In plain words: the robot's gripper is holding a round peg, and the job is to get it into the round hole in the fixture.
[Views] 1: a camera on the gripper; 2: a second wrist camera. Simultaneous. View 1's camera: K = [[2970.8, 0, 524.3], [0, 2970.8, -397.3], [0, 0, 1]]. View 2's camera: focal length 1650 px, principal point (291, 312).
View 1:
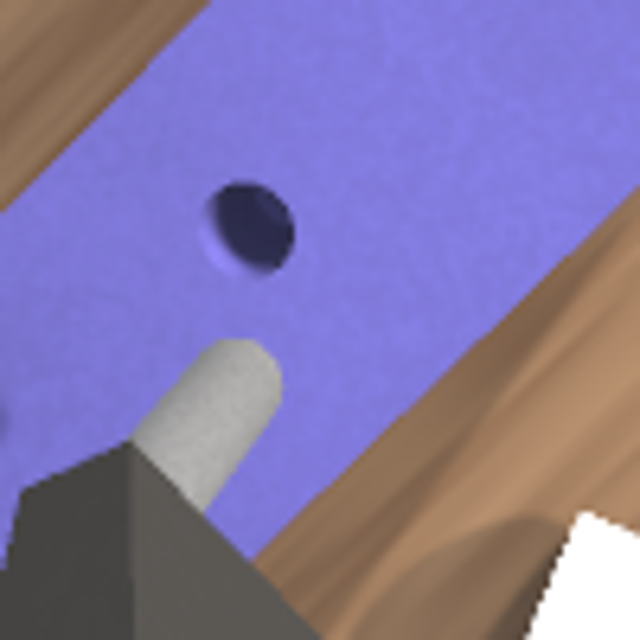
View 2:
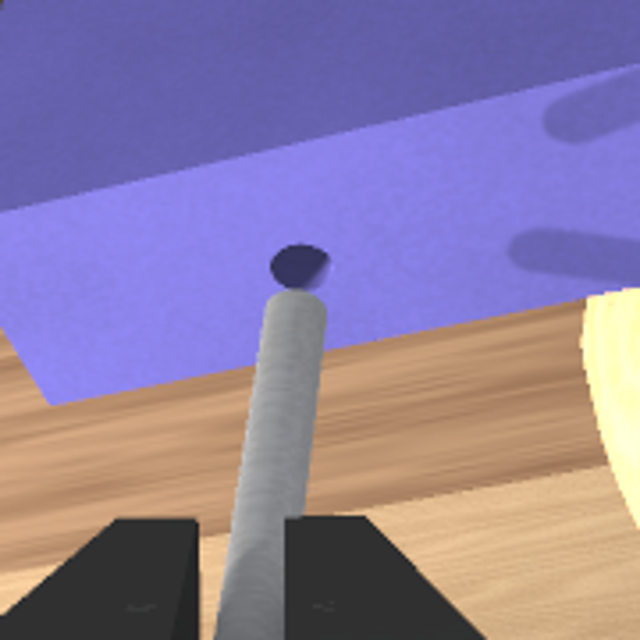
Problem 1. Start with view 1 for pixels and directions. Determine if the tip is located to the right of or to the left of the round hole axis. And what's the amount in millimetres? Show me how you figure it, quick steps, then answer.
Tip at (236, 385), round hole at (246, 230)
Gap along the axis ≈ 10.5 mm
Pushed straight in, it lands at (294, 321)
Its miss has a component of 47.3 px right
Scale that way ≈ 18.92 px/mm
Offset = 47.3 / 18.92 = 2.5 mm
Answer: right, 2.5 mm
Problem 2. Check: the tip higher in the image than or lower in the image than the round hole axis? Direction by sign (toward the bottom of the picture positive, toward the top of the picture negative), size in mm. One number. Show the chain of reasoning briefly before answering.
Tip at (236, 385), round hole at (246, 230)
Gap along the axis ≈ 10.5 mm
Pushed straight in, it lands at (294, 321)
Its miss has a component of 88.0 px toward the bottom of the picture
Scale that way ≈ 19.28 px/mm
Offset = 88.0 / 19.28 = 4.6 mm
Answer: 4.6
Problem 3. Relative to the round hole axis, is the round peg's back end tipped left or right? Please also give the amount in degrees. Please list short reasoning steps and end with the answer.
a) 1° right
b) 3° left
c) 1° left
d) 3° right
Tip at (236, 385)
10 mm back along its center line: (184, 450)
If it were straight, that would be at (172, 455)
The difference has a component of 12.5 px right
At about 21.72 px/mm, that's 12.5 / 21.72 = 0.6 mm
Its back end leans asin(0.6 / 10) = 3° that way, so its tip points left
Answer: d
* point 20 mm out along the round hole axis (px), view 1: (120, 348)
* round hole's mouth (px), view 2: (301, 267)
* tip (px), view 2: (296, 312)
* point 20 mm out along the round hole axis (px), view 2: (293, 457)
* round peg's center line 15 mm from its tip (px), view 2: (275, 467)
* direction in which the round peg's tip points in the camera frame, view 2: [0.10, -0.69, 0.72]
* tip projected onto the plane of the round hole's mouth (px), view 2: (300, 218)
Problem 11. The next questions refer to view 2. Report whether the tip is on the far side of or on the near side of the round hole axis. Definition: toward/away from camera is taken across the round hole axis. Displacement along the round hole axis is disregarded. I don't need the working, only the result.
near side
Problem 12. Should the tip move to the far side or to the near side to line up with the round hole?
far side
